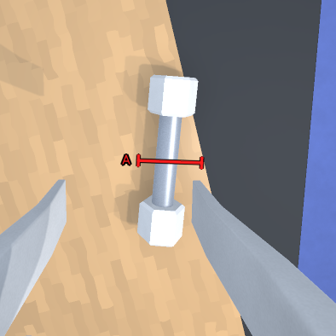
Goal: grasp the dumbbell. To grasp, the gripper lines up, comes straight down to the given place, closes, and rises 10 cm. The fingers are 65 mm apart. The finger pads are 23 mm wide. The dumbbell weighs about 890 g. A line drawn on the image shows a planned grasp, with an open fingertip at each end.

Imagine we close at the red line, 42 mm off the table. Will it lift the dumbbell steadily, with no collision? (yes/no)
no
